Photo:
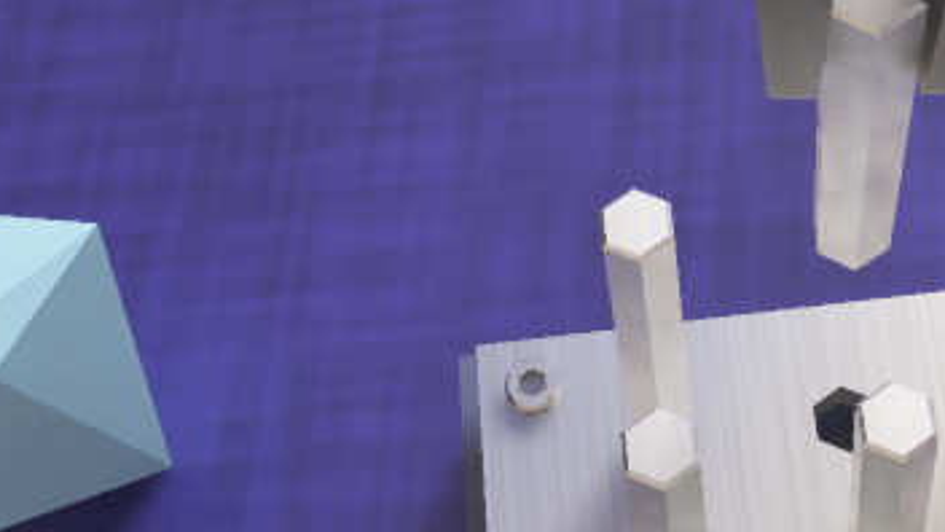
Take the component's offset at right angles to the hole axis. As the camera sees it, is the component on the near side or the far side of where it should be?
the near side
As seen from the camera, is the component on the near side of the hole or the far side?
near
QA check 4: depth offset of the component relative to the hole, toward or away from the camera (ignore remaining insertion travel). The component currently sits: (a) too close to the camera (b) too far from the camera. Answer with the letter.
a
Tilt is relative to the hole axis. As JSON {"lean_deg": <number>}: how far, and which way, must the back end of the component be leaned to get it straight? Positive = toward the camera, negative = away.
{"lean_deg": -12}
